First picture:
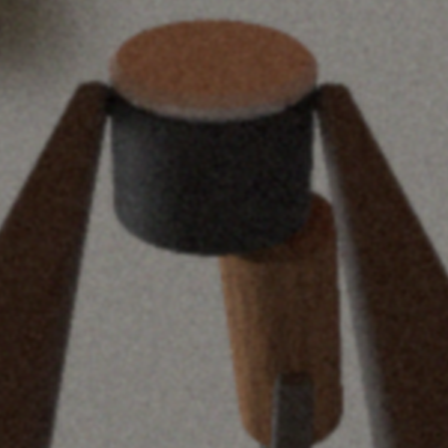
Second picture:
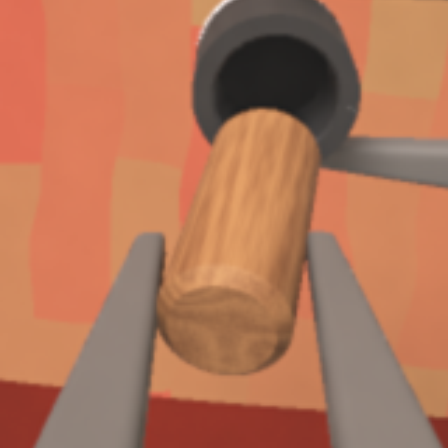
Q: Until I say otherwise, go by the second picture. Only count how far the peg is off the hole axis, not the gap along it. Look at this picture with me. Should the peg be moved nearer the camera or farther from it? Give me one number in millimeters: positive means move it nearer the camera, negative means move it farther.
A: +9.3 mm
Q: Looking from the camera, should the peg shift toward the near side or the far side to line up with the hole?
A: Near side
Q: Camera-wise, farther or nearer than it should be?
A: Farther
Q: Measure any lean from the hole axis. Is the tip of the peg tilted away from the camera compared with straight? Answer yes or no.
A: no
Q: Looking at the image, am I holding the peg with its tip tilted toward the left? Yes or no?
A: No
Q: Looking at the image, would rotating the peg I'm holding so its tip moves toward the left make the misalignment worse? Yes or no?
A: No
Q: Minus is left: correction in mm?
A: 2.5 mm
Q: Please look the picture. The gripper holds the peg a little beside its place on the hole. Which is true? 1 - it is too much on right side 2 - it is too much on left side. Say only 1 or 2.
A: 2
